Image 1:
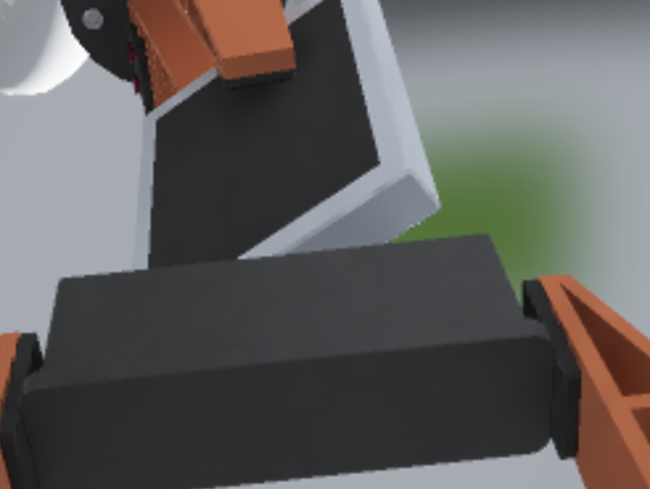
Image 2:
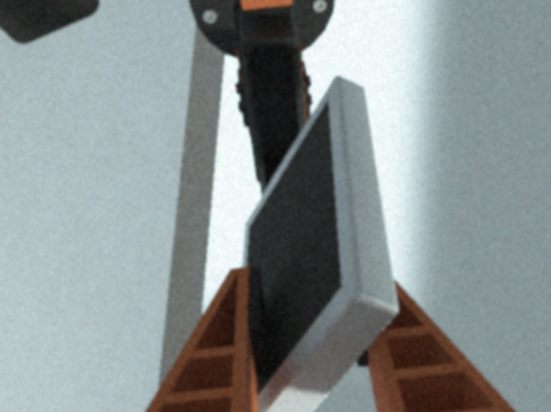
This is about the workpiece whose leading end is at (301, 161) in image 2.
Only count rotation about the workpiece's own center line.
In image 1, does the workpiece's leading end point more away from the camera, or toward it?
toward
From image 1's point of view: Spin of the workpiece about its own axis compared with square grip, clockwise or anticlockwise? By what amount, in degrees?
32° anticlockwise
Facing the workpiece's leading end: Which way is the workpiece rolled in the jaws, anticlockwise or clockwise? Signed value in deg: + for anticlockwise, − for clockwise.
32
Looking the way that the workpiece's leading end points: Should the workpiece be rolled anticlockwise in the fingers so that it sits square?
yes
